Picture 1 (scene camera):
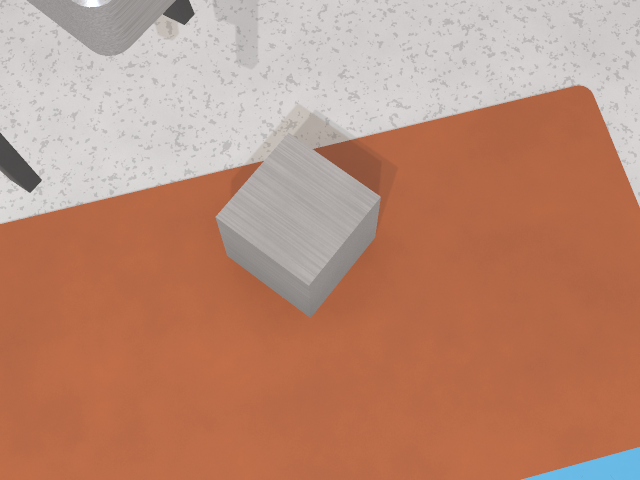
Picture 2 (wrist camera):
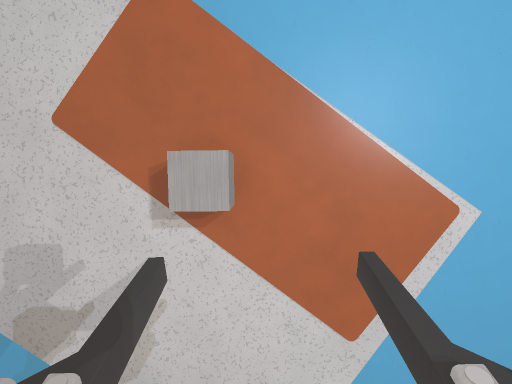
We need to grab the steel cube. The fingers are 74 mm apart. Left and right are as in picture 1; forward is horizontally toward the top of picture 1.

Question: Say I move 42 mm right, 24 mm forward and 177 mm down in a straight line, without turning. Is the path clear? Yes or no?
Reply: Yes
